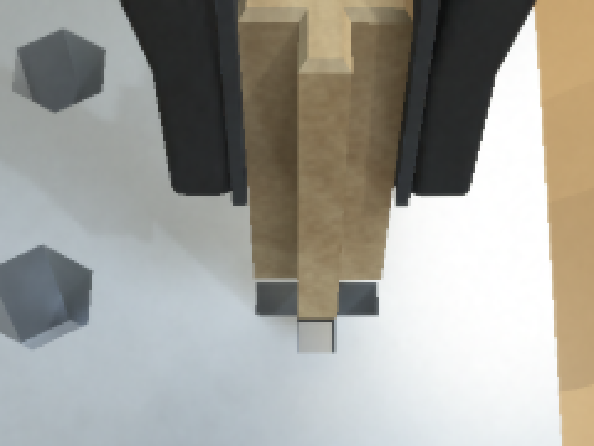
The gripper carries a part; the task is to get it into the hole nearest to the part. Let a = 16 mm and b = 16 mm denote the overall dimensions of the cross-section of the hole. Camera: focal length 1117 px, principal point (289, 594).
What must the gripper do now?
It's lined up and straight, so push it straight in.
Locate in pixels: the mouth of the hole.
(316, 299)
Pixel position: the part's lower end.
(317, 266)
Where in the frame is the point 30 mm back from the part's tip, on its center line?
(323, 90)
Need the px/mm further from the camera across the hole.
6.7
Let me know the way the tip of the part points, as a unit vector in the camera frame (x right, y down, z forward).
[0.01, 0.30, 0.95]
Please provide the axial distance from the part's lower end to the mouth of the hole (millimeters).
7.2 mm
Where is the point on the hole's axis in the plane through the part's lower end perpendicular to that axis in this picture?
(317, 266)
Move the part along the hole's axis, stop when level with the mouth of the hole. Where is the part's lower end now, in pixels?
(316, 299)
